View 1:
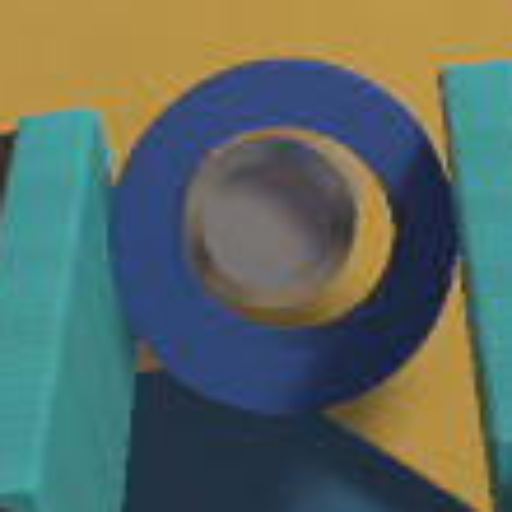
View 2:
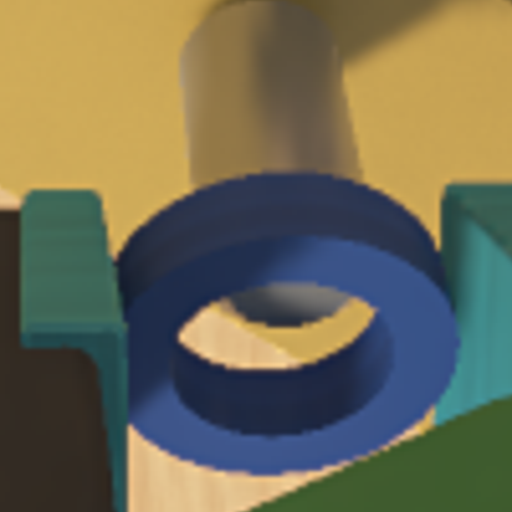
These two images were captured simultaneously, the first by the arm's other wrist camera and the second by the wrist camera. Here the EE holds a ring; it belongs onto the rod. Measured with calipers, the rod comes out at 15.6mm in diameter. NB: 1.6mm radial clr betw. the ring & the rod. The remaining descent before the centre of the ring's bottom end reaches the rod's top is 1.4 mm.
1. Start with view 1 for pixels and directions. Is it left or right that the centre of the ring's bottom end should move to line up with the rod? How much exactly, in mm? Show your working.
Leading end at (287, 223), rod at (268, 226)
Gap along the axis ≈ 1.4 mm
Pushed straight on, it lands at (287, 220)
Its miss has a component of 19.9 px right
Scale that way ≈ 11.24 px/mm
Offset = 19.9 / 11.24 = 1.8 mm
So: left, 1.8 mm
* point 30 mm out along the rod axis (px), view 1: (238, 297)
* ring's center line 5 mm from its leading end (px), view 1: (283, 233)
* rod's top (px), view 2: (291, 281)
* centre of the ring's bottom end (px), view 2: (272, 296)
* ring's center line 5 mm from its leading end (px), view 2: (277, 337)
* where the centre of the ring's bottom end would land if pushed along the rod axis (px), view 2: (270, 284)
